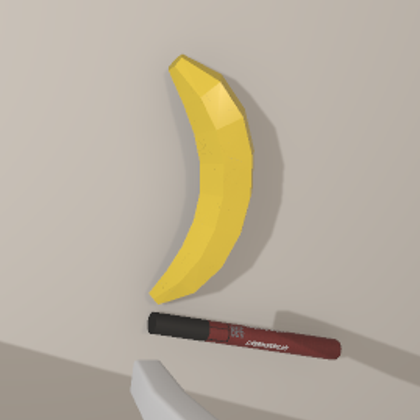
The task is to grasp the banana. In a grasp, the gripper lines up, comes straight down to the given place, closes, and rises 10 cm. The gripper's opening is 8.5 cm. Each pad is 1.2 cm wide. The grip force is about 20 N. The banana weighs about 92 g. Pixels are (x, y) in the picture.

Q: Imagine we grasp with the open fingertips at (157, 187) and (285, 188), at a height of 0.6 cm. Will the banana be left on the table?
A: No.
